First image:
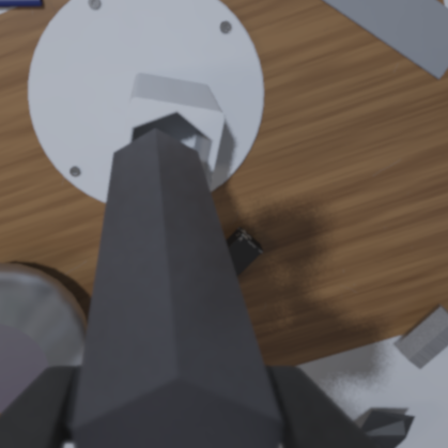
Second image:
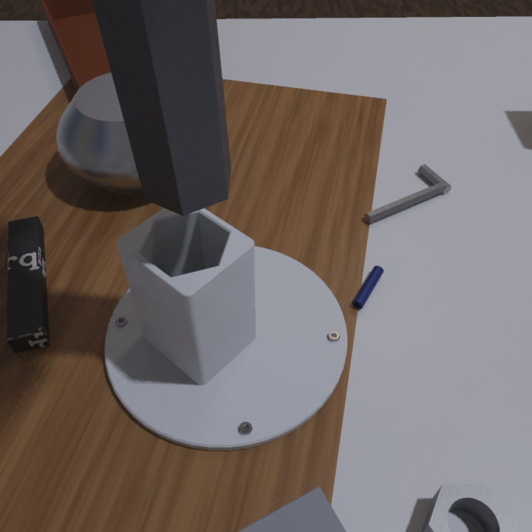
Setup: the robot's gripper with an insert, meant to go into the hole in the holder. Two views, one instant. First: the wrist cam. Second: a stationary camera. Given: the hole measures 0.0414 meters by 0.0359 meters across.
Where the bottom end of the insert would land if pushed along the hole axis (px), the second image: [195, 234]
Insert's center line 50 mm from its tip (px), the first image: [159, 227]
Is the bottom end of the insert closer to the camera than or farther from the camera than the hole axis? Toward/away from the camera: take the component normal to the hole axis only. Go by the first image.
Closer
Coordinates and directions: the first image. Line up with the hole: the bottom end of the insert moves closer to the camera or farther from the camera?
Farther
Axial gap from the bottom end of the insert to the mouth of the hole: 29.8 mm
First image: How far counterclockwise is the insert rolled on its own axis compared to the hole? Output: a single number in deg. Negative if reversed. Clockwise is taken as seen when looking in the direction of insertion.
10
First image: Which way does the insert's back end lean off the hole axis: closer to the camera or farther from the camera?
Farther
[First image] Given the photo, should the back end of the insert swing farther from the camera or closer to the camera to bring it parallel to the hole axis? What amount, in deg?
Closer, 2 degrees
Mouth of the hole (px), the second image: [185, 241]
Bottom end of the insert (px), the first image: [156, 174]
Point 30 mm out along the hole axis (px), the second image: [177, 190]
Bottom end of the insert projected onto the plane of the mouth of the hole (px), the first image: [155, 154]
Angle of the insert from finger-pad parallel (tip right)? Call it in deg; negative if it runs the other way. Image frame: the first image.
-3
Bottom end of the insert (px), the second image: [189, 183]
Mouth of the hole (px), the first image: [169, 157]
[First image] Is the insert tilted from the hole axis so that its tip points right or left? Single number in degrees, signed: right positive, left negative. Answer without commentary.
-1
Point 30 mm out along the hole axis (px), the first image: [170, 178]
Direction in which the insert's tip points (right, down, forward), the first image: [-0.05, -0.41, 0.91]
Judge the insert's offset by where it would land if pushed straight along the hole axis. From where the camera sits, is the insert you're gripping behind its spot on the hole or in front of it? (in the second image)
Behind
